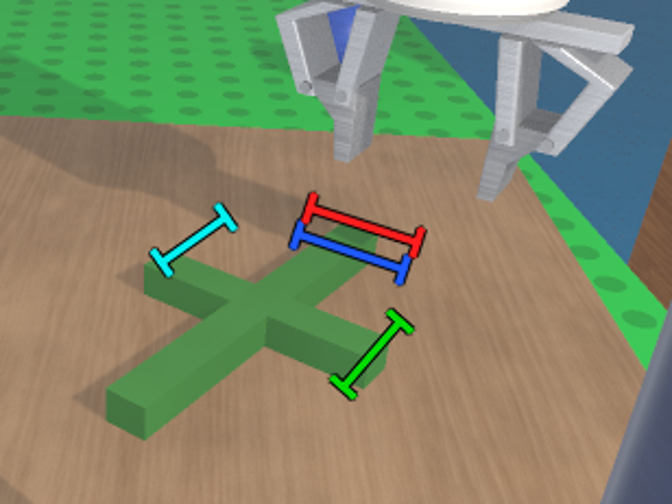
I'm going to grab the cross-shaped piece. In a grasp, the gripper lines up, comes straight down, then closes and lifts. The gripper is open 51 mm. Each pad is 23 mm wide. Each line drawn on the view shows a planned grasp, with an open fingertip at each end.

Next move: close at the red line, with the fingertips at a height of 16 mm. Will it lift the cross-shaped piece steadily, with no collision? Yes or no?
No
